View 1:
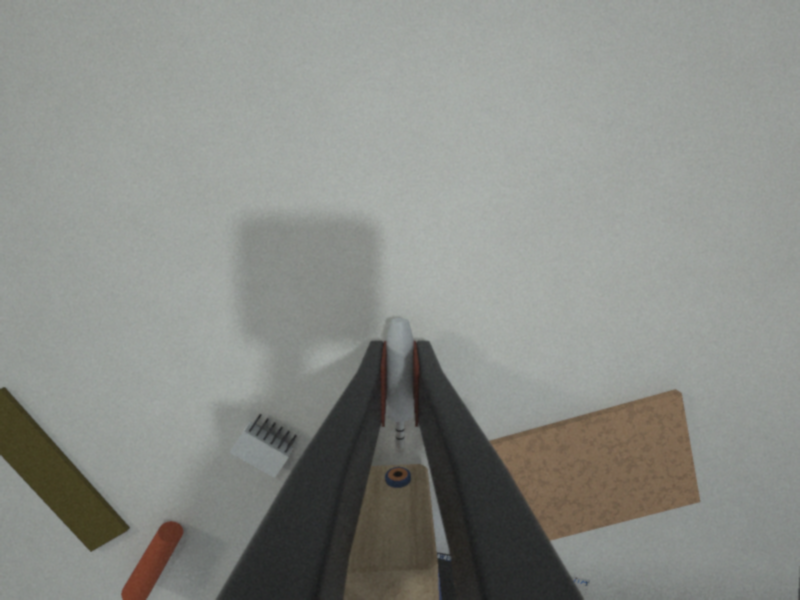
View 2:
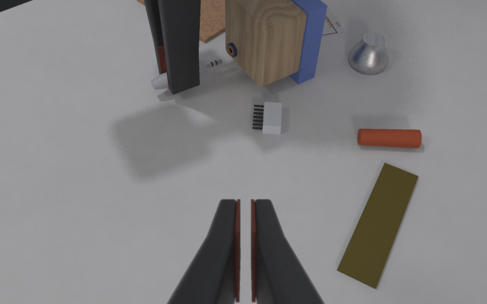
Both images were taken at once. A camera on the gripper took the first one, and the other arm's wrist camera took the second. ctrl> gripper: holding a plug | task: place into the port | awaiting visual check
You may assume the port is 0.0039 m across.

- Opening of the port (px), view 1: [397, 474]
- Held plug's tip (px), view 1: [399, 447]
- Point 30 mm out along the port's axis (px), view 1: [393, 404]
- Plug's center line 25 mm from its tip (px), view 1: [399, 390]
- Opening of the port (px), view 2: [230, 50]
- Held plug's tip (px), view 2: [221, 60]
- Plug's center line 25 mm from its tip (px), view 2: [190, 71]
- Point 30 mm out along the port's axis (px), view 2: [194, 64]
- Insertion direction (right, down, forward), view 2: [0.84, -0.41, 0.36]
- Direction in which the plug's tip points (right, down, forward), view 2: [0.86, -0.38, 0.33]
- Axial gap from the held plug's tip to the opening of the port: 7 mm
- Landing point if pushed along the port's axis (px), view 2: [230, 57]
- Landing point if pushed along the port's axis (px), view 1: [400, 463]
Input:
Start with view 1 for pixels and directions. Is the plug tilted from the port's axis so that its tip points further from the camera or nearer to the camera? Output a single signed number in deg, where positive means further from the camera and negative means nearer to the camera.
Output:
0
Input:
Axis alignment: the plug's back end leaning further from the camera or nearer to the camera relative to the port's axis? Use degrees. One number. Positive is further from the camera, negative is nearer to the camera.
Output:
0
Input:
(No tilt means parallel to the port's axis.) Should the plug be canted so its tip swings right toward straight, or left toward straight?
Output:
Right
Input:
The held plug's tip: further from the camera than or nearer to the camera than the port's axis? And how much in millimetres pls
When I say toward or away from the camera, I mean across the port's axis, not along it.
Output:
7 mm further
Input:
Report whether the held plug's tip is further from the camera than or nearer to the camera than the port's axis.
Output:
Further
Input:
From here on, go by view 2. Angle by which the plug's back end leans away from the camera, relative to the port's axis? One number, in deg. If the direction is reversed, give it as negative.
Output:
2
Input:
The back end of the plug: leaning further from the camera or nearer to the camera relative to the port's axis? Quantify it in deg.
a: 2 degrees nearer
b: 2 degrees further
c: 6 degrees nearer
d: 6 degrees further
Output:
b
